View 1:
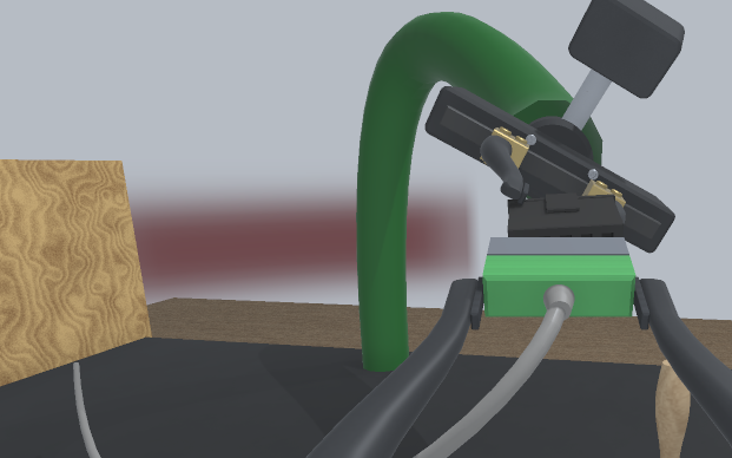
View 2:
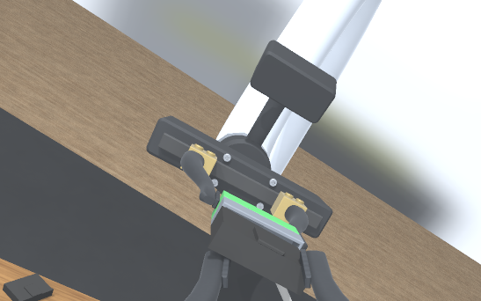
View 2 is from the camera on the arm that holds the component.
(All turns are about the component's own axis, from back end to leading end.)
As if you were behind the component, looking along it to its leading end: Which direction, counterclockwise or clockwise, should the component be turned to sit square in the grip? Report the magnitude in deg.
counterclockwise, 31°
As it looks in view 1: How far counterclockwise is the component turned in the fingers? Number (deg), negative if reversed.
31
